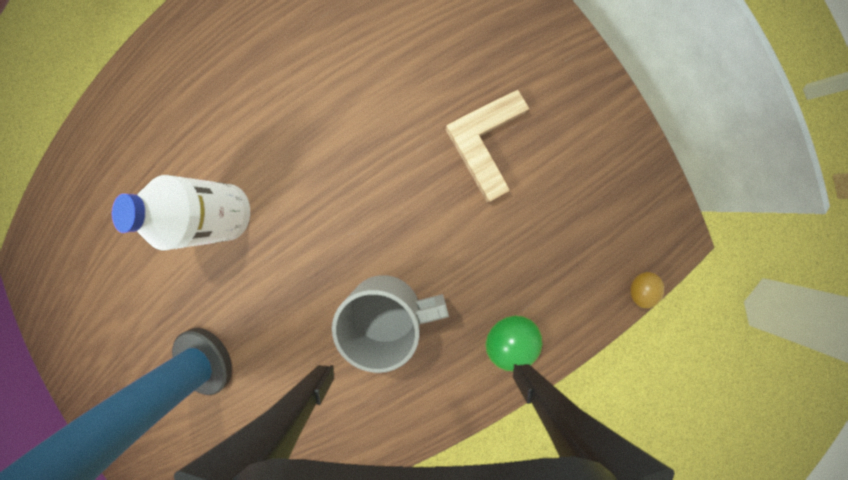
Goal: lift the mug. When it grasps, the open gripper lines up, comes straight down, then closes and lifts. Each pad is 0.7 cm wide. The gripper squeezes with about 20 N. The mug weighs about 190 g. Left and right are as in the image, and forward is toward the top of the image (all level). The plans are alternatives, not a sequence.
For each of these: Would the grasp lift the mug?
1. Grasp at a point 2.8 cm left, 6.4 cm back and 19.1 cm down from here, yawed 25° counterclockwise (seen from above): No
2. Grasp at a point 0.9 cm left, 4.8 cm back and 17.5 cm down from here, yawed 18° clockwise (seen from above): Yes
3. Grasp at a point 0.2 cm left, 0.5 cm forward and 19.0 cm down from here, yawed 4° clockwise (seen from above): No
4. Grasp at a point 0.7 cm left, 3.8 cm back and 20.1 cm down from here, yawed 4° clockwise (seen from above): Yes
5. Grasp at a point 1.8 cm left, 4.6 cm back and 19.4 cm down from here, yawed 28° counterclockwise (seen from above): No
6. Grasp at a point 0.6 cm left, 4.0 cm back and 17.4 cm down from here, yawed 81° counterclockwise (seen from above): Yes
